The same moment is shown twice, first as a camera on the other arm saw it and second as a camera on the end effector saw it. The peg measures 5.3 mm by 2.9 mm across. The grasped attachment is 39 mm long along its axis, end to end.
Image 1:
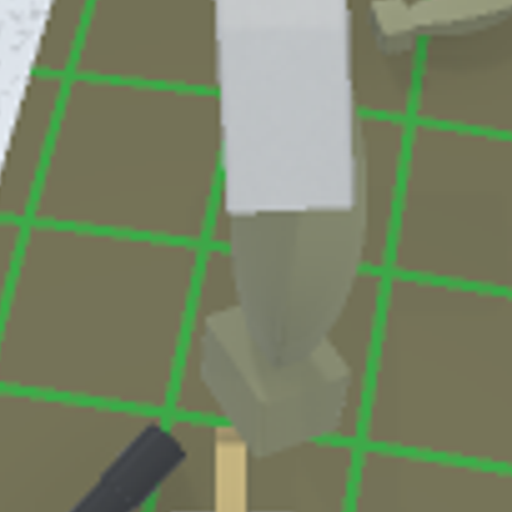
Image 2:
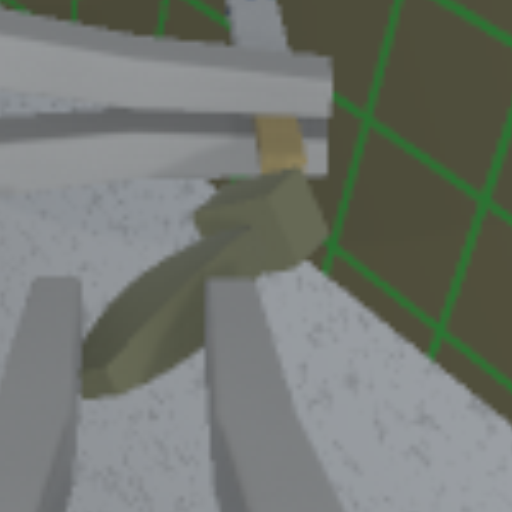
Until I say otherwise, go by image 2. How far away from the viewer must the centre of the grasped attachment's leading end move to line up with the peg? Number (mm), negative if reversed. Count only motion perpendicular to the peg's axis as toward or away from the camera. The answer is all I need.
-3
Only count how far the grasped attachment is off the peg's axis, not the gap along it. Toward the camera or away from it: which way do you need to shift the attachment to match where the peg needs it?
Toward
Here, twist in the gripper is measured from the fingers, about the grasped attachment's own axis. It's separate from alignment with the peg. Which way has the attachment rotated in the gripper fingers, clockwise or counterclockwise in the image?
Counterclockwise
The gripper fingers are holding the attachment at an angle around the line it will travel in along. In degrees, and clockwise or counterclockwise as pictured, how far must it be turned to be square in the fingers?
31 degrees, clockwise
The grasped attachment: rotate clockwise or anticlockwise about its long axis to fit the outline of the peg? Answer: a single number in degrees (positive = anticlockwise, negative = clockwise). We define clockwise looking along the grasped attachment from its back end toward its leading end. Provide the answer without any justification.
-29
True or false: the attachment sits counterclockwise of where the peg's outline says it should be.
True.
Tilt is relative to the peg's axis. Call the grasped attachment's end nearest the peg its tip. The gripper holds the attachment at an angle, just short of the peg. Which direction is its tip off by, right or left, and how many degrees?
Right, 33 degrees
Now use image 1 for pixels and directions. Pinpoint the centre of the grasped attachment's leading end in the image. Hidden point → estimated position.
(268, 402)
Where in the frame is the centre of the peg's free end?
(231, 435)
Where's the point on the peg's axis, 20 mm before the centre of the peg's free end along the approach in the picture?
(231, 233)
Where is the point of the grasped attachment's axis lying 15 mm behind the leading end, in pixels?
(285, 293)
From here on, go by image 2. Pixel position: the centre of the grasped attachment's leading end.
(277, 208)
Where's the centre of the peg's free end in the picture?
(283, 167)
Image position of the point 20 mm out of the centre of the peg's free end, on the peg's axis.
(299, 248)
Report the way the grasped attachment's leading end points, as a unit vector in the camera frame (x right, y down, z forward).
[0.54, -0.49, 0.68]
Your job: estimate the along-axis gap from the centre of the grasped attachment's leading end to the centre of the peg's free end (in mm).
4
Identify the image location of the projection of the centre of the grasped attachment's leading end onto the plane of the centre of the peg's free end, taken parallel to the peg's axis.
(274, 194)
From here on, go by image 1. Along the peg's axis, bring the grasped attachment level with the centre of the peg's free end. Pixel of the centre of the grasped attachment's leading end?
(268, 438)
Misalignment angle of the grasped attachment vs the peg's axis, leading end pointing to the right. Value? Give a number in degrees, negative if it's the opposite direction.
-5
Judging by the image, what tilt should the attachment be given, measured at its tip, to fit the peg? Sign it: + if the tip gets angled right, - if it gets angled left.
5°
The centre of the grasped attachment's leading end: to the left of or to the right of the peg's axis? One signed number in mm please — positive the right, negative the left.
+4
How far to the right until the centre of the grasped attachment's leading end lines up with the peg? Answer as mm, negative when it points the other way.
-4
